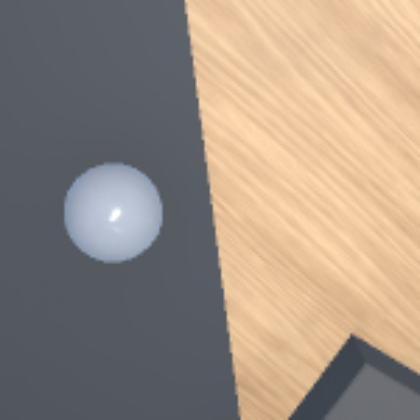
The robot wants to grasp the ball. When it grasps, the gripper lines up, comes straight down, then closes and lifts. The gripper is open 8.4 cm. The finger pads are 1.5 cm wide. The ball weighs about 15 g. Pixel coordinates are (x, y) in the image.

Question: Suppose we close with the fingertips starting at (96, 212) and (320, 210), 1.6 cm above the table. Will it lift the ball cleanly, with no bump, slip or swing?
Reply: No
